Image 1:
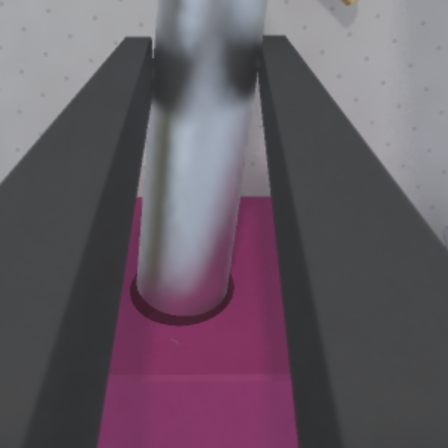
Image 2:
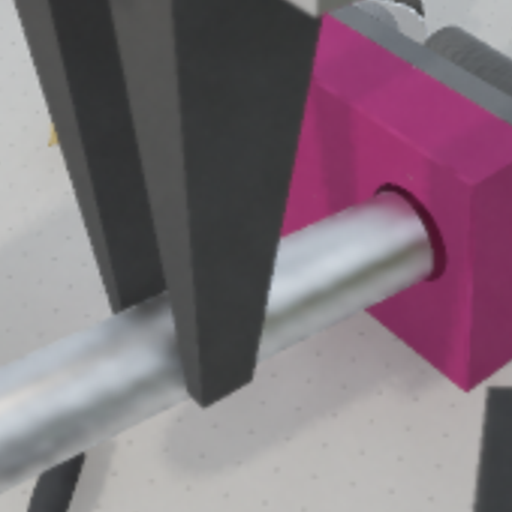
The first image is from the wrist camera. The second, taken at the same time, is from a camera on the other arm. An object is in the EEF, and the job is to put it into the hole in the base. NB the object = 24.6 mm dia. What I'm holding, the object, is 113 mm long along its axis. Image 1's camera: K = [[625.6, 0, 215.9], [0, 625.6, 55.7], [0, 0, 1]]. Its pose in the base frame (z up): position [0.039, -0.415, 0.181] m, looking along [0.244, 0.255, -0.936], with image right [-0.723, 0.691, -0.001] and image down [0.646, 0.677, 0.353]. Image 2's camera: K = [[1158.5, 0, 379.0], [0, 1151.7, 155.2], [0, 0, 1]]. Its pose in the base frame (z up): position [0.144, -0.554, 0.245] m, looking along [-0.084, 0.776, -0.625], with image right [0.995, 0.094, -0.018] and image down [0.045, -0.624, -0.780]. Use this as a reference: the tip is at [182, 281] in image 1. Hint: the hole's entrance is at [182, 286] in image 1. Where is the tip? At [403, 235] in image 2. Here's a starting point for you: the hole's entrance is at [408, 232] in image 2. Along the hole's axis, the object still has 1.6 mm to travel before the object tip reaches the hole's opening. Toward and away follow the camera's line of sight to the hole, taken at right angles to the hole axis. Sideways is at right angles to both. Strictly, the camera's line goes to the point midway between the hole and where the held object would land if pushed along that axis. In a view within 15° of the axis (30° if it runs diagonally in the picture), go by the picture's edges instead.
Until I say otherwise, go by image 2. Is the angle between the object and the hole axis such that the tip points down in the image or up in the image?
Down
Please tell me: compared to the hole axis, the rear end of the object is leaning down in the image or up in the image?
Up
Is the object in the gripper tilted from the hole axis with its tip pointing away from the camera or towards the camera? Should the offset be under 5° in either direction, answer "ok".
ok
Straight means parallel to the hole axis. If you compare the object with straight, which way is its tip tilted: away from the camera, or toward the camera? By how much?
Toward the camera, 3.8 degrees
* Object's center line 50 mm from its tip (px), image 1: [200, 116]
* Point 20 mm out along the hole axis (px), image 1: [180, 224]
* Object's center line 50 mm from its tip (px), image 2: [231, 318]
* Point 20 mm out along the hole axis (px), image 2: [348, 269]
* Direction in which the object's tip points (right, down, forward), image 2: [0.82, -0.36, 0.44]
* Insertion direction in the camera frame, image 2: [0.75, -0.42, 0.51]
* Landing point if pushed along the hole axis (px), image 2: [408, 232]
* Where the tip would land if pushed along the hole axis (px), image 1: [182, 286]
